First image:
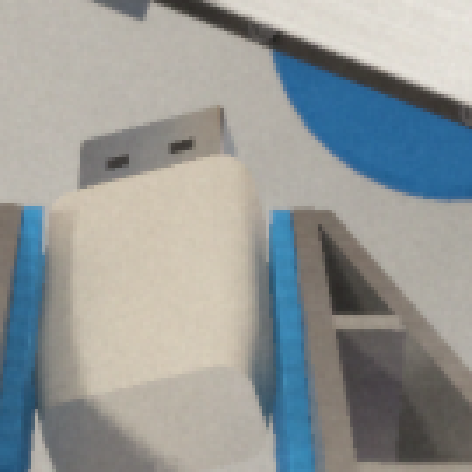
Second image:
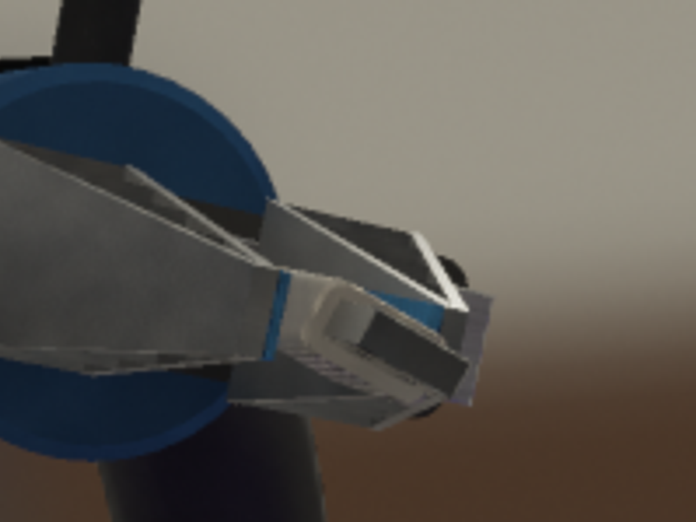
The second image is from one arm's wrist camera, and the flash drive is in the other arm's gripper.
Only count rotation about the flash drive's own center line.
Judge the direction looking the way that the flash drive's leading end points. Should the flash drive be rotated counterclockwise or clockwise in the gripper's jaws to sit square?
clockwise
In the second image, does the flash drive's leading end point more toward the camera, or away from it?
toward
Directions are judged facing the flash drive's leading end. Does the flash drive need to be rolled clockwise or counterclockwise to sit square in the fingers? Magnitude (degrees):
counterclockwise, 17 degrees
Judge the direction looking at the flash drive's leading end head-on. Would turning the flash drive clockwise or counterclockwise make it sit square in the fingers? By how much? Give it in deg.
counterclockwise, 17 degrees
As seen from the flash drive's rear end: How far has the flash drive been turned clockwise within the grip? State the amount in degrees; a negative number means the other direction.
-17
